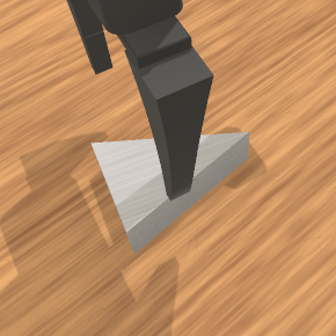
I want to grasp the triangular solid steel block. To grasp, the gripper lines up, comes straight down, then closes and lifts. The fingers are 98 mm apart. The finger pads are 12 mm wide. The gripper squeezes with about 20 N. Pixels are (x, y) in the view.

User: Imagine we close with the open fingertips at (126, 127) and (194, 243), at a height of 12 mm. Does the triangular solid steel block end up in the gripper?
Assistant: Yes
